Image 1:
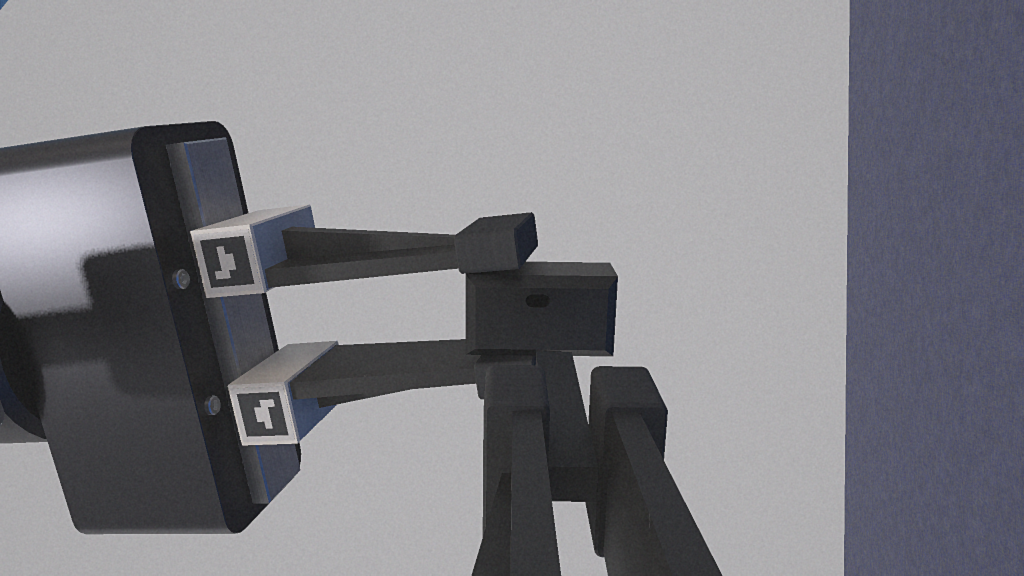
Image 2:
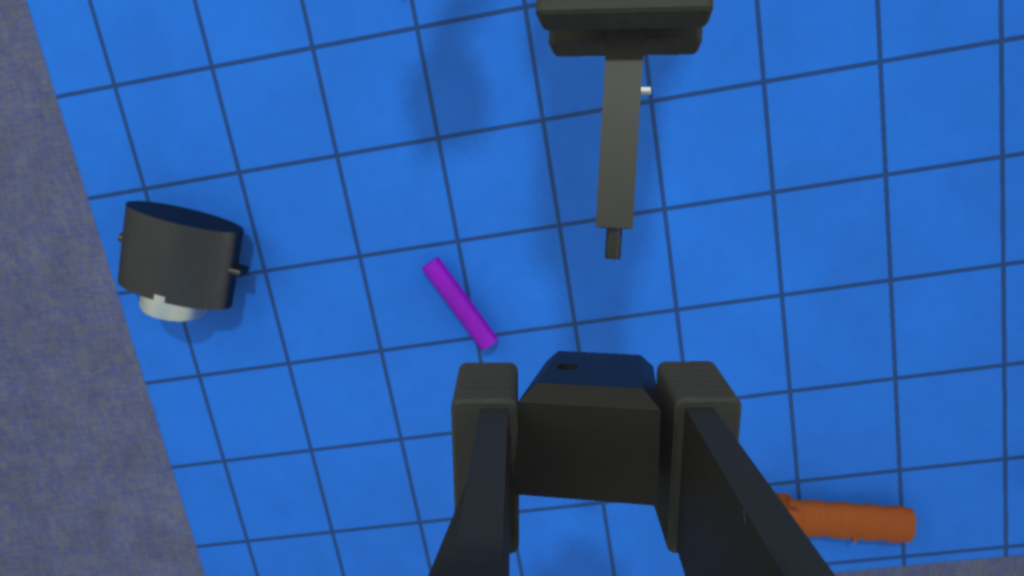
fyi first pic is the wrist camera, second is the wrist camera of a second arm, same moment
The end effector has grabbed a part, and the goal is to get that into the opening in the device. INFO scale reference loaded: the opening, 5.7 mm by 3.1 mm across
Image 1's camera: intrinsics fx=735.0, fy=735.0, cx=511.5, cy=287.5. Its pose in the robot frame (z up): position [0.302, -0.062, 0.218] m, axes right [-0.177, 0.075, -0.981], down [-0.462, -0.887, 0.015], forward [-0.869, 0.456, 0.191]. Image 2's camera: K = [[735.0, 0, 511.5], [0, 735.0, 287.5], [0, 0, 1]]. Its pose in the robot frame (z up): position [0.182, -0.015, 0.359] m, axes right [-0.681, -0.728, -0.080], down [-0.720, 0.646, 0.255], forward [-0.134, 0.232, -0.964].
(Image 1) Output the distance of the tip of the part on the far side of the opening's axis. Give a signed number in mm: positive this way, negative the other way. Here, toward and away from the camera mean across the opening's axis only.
7.0
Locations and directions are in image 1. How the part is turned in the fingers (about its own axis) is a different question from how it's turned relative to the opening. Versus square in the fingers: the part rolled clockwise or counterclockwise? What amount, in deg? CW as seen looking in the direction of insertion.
0 degrees
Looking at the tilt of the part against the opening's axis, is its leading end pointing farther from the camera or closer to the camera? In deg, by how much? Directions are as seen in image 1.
1 degree closer
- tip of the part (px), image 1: [552, 355]
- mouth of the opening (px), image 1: [537, 300]
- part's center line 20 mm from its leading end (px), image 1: [558, 396]
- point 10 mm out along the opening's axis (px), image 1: [539, 314]
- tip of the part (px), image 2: [612, 258]
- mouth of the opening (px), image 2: [567, 366]
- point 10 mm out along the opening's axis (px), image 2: [569, 306]
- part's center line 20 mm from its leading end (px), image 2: [619, 136]
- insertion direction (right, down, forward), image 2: [-0.02, 1.00, 0.07]
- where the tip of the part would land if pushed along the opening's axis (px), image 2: [609, 366]
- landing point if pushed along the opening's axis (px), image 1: [547, 328]
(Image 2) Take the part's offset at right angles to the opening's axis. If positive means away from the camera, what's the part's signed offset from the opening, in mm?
+2.1 mm
